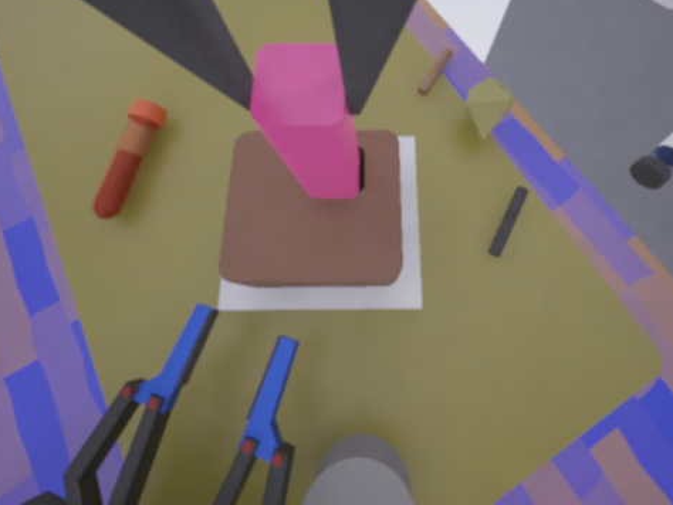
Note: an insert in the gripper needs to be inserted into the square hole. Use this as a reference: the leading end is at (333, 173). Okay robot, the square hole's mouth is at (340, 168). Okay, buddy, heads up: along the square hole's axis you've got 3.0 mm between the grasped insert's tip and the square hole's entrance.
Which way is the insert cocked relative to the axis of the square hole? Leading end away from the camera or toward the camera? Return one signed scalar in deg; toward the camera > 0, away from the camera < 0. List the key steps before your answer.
If it were straight, the insert would be seen about 21° from end-on
It's seen about 17° from end-on
Its tail end leans 21 - 17 = 4° toward the camera, so its leading end points away from the camera
=> -4
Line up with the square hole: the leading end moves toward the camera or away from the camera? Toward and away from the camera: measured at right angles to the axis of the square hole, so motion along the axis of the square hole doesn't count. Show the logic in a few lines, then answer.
Leading end at (333, 173), square hole at (340, 168)
Gap along the axis ≈ 3.0 mm
Pushed straight in, it lands at (334, 175)
Its miss has a component of 4.4 px toward the camera
Scale that way ≈ 1.58 px/mm
Offset = 4.4 / 1.58 = 2.8 mm
=> away
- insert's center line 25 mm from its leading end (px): (328, 160)
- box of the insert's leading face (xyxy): [307, 150, 359, 198]
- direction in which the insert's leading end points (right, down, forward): [0.00, 0.28, 0.96]
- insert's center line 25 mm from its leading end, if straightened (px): (328, 157)
